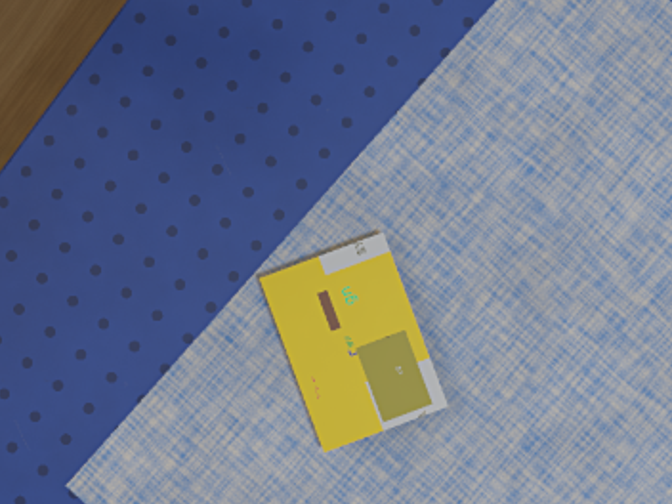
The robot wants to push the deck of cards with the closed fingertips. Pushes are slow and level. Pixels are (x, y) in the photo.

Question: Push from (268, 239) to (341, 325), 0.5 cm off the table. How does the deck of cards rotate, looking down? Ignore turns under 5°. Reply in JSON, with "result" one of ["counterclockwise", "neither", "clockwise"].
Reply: {"result": "neither"}
